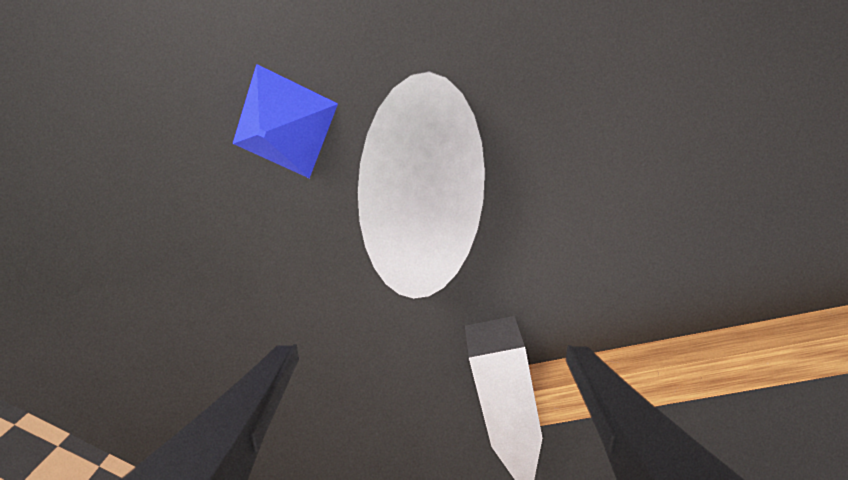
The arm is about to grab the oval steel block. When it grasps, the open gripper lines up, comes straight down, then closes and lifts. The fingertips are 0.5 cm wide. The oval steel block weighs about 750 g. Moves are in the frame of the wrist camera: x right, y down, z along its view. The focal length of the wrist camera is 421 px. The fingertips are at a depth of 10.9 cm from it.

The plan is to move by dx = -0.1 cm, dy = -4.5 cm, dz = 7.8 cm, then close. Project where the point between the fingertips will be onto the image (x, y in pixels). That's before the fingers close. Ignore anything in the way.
[426, 204]

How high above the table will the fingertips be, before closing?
1.1 cm

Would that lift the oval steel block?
Yes
